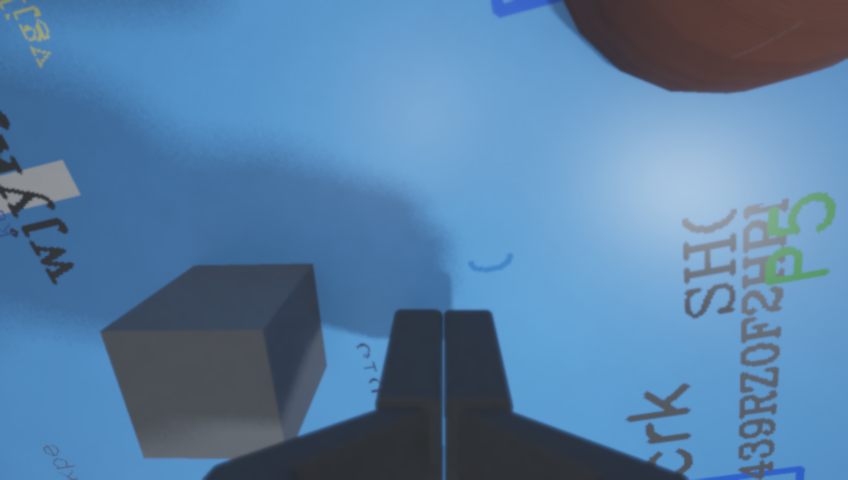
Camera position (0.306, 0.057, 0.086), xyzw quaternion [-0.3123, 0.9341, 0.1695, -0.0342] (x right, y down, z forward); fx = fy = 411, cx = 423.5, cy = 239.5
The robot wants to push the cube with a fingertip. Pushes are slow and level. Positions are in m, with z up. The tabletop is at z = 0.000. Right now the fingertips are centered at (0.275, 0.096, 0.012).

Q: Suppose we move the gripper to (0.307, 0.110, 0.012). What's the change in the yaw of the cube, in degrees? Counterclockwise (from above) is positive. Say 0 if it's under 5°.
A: 10

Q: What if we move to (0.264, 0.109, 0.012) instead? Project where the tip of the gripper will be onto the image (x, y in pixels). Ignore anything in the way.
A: (445, 408)

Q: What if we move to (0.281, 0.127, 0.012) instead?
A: (341, 423)
